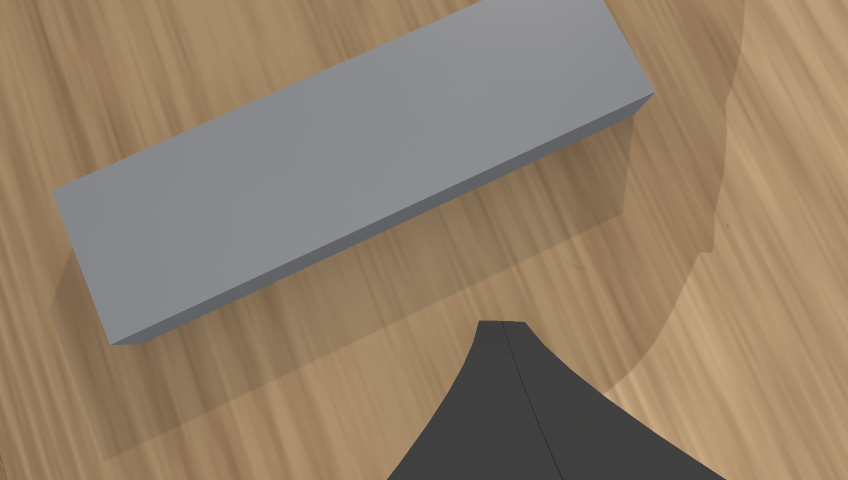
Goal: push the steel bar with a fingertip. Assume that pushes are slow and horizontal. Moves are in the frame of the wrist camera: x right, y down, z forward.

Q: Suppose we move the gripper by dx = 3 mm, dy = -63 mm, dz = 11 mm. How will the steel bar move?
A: It slides, and turns counterclockwise by about 15° (seen from above).

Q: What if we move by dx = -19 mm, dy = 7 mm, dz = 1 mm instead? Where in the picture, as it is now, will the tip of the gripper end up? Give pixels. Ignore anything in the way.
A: (424, 356)

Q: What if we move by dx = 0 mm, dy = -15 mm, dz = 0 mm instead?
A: (500, 270)

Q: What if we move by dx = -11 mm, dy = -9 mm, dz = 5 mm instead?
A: (456, 291)

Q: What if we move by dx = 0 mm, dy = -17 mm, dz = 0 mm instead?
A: (500, 262)

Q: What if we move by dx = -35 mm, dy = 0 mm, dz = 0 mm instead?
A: (361, 328)
